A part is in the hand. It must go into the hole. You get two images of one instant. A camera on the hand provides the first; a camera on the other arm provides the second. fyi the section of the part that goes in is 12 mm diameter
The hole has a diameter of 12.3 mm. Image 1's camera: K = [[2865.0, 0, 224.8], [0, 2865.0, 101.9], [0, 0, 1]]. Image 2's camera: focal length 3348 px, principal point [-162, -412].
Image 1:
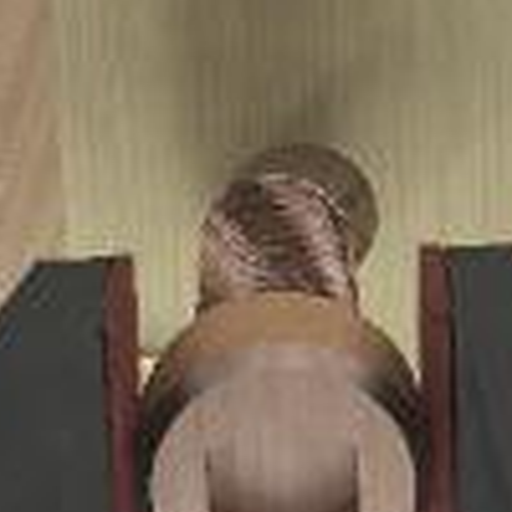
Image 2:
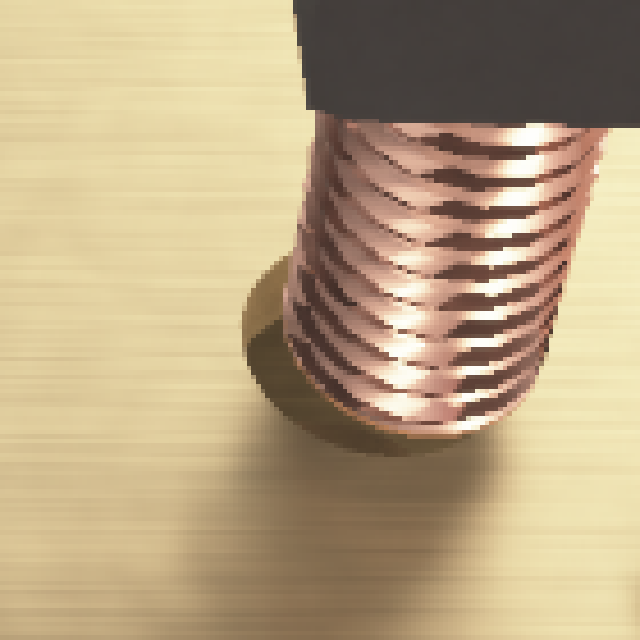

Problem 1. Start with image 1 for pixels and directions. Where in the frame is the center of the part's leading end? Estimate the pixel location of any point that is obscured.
[275, 243]

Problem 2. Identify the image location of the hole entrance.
[299, 218]

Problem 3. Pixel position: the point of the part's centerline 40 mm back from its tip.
[282, 446]

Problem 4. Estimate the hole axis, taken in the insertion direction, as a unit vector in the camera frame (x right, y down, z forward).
[0.01, -0.28, 0.96]

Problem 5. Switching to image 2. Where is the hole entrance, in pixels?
[375, 343]

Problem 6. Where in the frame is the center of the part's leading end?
[411, 334]

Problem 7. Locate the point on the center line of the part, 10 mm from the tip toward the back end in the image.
[445, 187]

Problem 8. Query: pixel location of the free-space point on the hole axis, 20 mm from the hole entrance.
[442, 44]

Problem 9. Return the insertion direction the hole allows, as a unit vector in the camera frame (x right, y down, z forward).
[-0.04, 0.77, 0.64]

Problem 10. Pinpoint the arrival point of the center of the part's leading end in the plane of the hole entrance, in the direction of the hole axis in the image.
[401, 379]

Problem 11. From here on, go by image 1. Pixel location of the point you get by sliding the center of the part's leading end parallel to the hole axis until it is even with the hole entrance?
[274, 230]

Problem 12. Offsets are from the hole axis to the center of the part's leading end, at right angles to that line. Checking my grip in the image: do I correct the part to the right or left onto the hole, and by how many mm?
Right, 2 mm

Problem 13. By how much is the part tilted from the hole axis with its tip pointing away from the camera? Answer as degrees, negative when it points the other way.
0.0

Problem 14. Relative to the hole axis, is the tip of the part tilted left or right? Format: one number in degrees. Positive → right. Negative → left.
0.0

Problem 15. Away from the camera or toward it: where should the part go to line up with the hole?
Toward it

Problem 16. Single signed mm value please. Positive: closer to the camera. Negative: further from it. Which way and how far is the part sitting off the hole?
-1

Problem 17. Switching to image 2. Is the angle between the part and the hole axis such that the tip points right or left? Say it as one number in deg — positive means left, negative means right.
0.0
